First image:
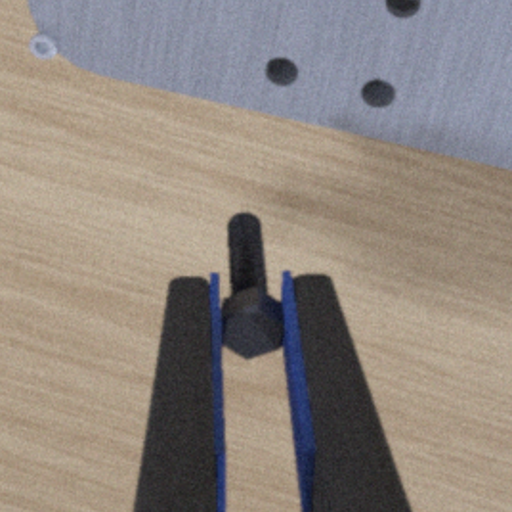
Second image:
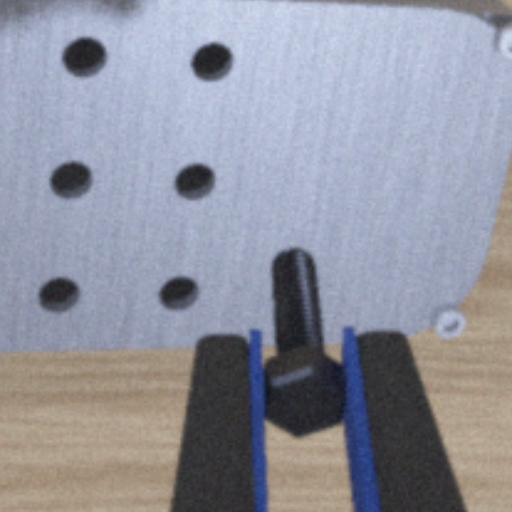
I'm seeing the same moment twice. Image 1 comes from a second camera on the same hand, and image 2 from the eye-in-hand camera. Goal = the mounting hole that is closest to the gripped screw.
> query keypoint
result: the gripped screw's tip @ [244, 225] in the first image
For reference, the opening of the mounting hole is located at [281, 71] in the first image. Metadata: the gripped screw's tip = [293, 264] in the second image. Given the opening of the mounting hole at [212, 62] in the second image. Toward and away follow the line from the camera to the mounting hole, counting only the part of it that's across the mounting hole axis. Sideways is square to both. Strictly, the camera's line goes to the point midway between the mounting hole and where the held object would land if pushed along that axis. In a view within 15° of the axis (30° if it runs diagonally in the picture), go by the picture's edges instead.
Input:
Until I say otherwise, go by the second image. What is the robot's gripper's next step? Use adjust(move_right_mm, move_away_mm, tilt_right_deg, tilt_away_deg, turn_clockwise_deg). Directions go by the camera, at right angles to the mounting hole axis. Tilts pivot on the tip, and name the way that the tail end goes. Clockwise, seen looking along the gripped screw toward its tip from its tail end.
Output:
adjust(1.4, -3.3, 12, 1, 0)
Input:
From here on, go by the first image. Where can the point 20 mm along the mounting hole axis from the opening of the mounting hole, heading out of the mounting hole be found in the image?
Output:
[269, 123]
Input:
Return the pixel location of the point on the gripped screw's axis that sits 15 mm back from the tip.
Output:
[248, 285]
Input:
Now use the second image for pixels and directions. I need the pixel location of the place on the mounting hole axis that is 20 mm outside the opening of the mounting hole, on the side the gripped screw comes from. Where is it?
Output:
[237, 116]
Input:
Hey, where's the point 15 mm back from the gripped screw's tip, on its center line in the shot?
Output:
[299, 342]
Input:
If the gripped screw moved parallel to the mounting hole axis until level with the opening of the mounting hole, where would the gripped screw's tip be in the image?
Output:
[211, 81]
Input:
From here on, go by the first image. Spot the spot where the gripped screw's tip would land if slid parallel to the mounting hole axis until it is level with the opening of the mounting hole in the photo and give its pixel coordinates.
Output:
[282, 57]
